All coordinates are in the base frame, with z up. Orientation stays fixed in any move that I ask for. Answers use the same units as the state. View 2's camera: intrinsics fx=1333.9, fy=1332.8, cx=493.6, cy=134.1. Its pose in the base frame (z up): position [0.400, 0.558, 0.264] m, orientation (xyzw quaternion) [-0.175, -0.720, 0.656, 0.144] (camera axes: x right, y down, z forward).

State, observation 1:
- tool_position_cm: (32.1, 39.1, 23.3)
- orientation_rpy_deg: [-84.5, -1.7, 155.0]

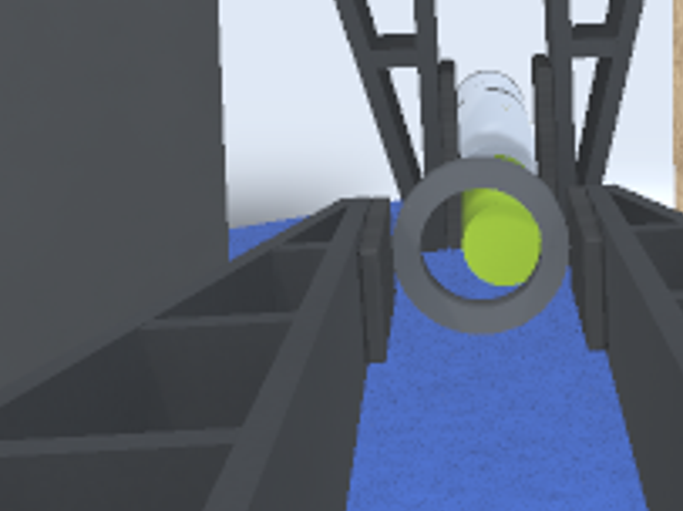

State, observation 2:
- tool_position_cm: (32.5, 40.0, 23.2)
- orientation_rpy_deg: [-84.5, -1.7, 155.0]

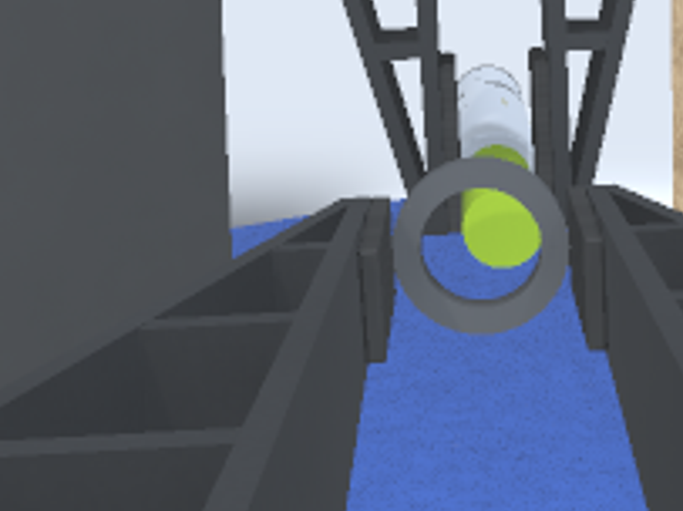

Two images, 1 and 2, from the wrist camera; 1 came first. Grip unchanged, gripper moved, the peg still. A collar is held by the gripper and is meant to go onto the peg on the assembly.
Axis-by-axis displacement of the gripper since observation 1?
(0.4, 0.9, -0.1)
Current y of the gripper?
40.0
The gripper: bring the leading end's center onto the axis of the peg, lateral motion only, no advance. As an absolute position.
(32.2, 40.1, 23.1)
